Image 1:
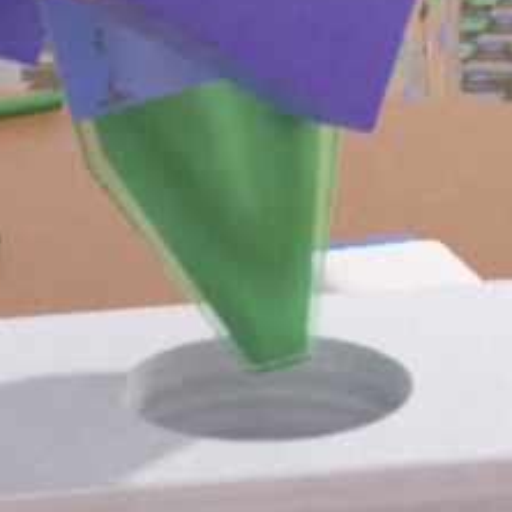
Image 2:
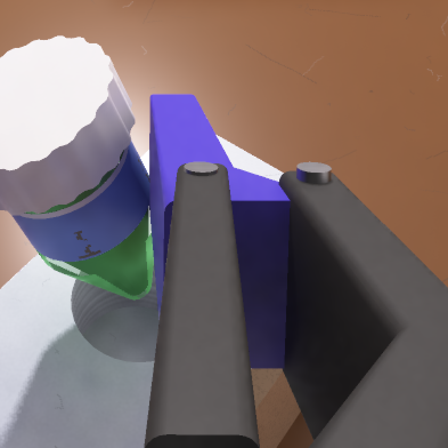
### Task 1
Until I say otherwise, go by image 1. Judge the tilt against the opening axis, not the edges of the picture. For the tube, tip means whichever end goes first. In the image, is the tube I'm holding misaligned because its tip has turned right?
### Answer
Yes
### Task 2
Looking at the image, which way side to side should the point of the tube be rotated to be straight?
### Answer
Left
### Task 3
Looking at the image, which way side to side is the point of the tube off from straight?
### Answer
Right
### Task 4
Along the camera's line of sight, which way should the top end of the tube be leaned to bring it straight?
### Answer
Toward the camera
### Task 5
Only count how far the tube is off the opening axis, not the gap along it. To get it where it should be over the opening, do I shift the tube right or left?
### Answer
left
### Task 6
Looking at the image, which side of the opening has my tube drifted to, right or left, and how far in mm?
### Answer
Right, 2 mm
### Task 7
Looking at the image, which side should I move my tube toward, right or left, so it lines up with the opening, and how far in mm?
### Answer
Left, 2 mm
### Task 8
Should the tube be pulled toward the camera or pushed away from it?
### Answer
pulled
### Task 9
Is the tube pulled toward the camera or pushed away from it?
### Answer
pushed
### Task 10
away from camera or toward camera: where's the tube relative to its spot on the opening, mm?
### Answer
away from camera, 2 mm
